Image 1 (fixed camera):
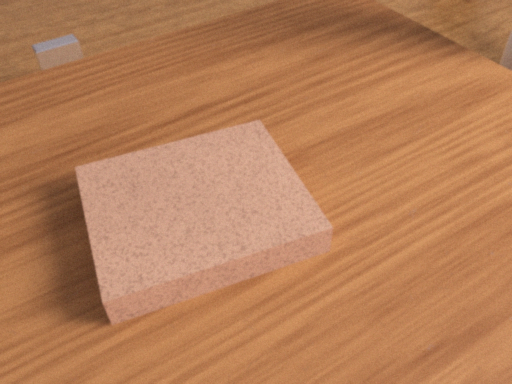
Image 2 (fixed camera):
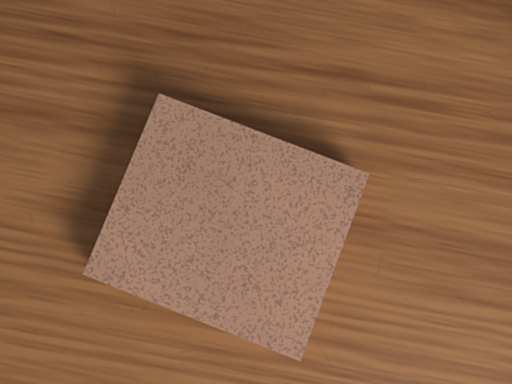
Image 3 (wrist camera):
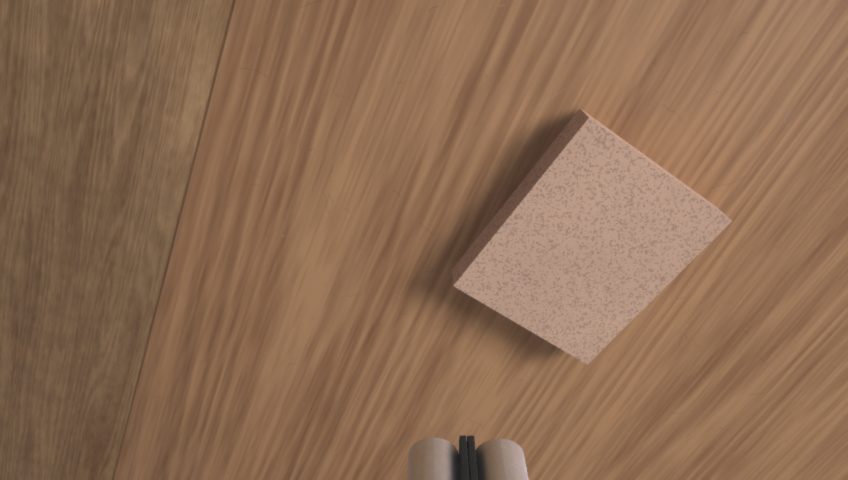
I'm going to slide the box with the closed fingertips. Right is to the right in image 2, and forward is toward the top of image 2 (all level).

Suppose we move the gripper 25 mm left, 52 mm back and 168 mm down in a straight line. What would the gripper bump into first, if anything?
Nothing
